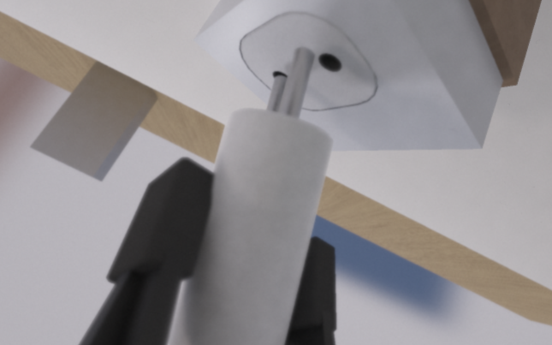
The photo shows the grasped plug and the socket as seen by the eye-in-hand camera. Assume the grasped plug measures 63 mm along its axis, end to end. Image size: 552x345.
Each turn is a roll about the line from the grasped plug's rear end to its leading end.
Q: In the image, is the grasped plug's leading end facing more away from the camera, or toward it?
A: away

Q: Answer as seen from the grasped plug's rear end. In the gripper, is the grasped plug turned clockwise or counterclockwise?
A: counterclockwise

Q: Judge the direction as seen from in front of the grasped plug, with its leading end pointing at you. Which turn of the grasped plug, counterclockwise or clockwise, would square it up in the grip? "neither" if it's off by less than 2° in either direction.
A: counterclockwise
